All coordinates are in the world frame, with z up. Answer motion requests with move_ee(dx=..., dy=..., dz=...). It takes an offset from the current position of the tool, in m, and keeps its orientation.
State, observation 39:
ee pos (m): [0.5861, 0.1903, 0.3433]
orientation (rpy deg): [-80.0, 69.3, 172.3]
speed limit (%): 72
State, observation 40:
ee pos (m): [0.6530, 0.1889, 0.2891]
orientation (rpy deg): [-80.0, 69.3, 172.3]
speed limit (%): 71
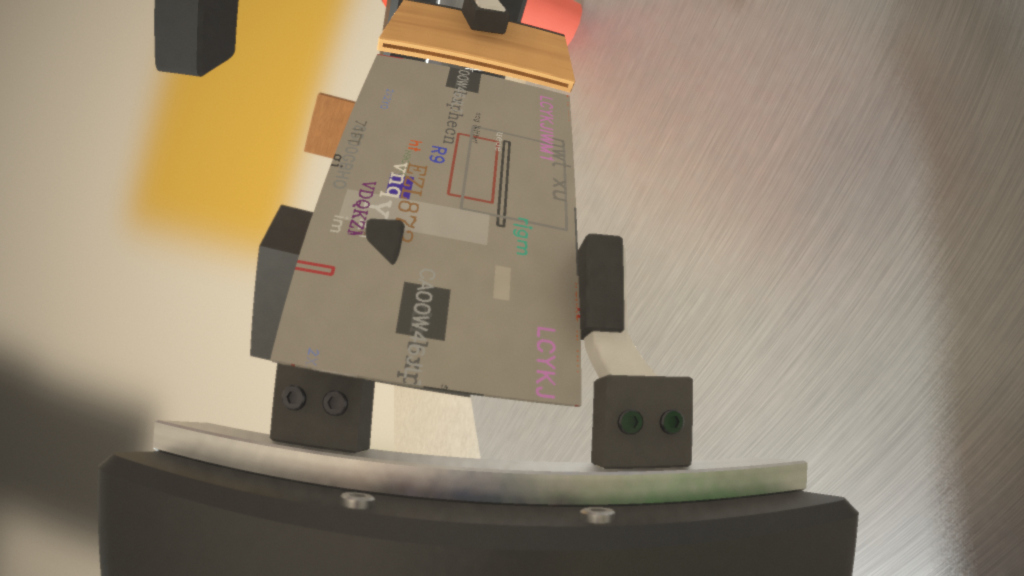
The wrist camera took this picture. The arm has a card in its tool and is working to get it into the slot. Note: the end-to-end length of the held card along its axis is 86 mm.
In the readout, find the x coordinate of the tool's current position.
0.6530 m

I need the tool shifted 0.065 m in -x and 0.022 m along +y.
move_ee(dx=-0.0650, dy=0.0220, dz=0.0000)

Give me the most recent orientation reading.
[-80.0, 69.3, 172.3]

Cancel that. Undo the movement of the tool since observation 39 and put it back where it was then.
move_ee(dx=-0.0669, dy=0.0014, dz=0.0542)
